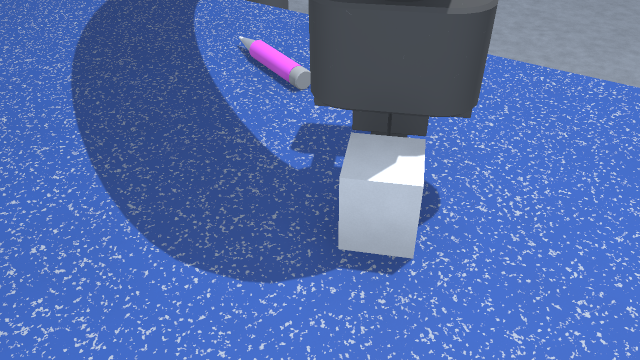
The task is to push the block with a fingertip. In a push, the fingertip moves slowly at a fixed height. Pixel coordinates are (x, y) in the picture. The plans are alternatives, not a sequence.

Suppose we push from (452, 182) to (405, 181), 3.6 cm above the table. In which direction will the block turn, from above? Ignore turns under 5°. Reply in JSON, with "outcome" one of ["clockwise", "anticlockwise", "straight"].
{"outcome": "straight"}

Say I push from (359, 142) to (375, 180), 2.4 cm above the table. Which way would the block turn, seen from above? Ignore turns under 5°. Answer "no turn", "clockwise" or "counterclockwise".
no turn

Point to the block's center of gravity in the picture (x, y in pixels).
(381, 194)

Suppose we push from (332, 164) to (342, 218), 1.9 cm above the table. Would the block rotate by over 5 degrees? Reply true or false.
true

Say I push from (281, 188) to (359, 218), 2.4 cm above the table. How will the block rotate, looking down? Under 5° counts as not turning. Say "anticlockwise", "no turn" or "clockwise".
anticlockwise

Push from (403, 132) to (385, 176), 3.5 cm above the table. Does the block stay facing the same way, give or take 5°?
Yes.

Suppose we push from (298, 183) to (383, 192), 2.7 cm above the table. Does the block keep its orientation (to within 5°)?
Yes

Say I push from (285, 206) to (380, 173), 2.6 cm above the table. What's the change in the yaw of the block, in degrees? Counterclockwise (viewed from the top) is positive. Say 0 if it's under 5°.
-31

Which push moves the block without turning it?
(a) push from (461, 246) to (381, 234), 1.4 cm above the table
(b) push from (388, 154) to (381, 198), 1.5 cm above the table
(b)

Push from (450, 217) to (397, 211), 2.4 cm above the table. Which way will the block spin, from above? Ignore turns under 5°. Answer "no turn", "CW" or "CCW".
CW
